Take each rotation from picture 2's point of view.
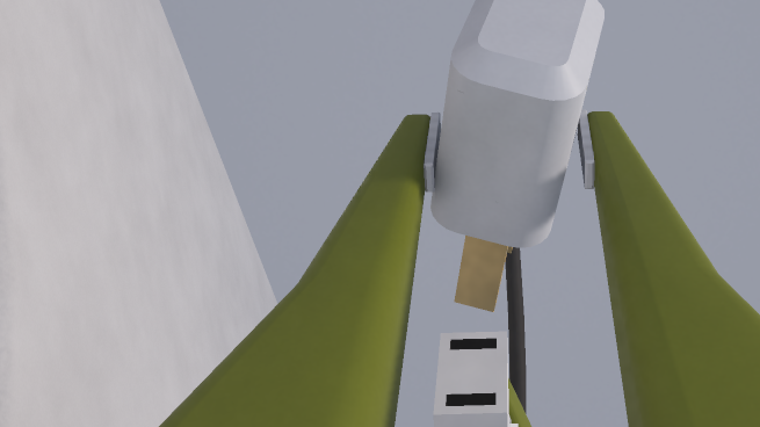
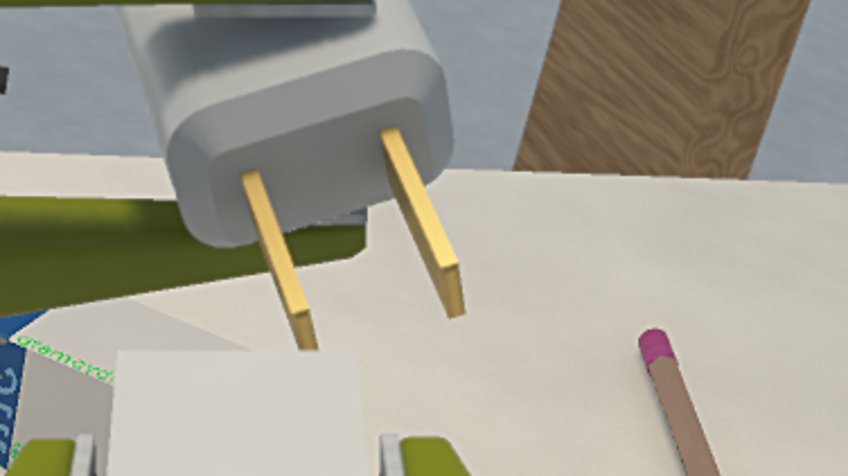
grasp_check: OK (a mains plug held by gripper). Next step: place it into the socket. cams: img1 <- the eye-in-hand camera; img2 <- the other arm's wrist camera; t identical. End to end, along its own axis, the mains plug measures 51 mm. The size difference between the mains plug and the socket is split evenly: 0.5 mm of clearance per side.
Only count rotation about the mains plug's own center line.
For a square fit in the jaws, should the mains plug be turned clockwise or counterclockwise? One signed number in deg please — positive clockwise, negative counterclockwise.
13
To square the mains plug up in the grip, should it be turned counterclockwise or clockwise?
Clockwise
